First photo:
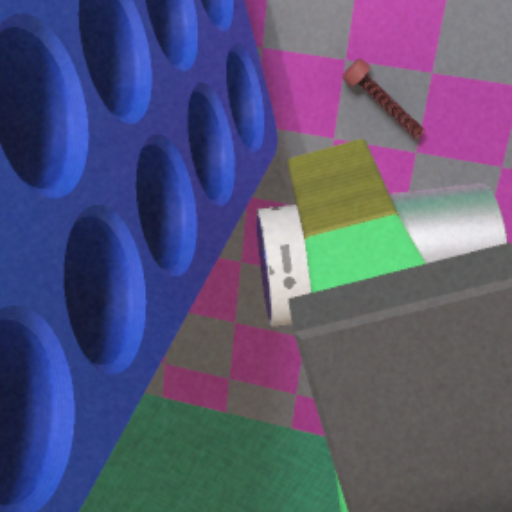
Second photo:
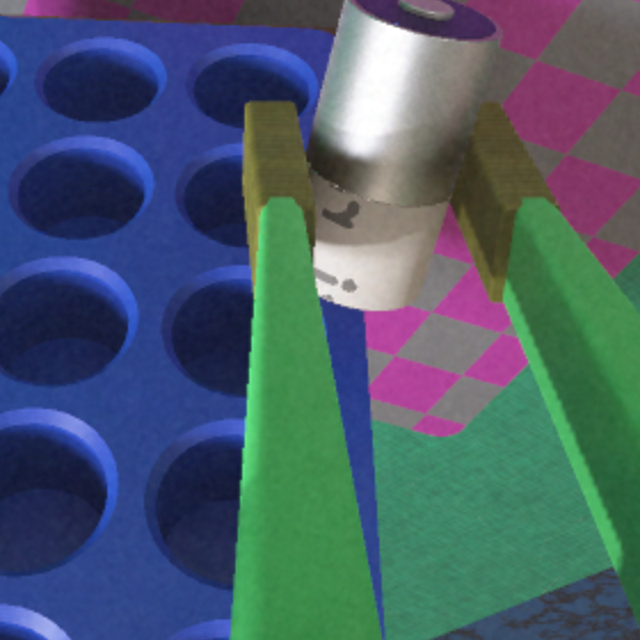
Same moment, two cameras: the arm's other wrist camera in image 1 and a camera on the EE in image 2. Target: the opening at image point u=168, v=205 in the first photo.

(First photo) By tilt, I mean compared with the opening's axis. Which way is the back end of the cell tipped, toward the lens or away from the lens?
Away from the lens

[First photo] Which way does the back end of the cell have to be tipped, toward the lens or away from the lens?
Toward the lens

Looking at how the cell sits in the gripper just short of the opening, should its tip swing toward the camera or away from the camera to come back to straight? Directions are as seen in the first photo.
Its tip should swing 21° away from the camera.

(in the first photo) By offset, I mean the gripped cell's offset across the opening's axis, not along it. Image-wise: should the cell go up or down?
Up

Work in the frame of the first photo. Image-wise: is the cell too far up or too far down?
Too far down

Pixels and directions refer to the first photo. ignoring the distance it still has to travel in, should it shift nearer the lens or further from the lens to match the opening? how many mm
nearer the lens, 8.7 mm
